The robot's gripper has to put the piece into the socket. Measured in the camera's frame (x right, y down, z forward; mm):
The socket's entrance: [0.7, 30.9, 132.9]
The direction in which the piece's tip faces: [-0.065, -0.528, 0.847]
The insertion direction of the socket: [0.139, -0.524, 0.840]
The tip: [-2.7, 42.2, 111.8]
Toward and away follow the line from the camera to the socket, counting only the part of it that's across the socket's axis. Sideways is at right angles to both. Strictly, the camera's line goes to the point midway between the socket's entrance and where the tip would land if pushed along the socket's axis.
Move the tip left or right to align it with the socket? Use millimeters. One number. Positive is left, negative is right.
-0.2
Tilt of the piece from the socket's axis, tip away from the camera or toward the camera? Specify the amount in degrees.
Away, 2°
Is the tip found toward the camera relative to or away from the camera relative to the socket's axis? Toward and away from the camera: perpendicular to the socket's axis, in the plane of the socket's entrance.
Toward
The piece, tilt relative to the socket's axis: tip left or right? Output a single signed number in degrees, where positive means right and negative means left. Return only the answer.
-12
